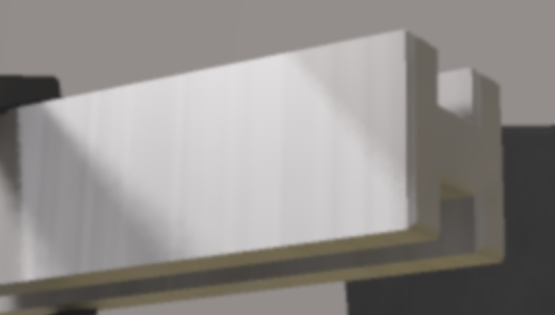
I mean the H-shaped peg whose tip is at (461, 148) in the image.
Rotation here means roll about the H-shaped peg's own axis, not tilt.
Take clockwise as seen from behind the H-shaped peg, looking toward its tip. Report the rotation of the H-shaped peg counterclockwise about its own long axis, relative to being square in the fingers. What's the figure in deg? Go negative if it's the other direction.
21.9
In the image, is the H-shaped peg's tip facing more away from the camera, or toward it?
Toward
